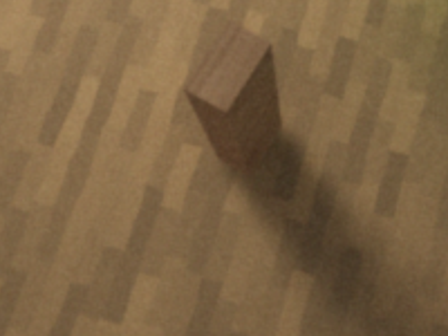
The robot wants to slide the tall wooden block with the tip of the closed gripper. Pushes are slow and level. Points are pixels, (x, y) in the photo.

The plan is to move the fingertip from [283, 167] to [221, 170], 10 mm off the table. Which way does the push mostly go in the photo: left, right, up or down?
left

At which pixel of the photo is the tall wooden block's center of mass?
[241, 110]

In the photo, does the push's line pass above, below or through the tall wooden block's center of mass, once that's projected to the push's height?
Below it

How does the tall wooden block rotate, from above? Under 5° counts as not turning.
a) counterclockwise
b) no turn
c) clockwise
c
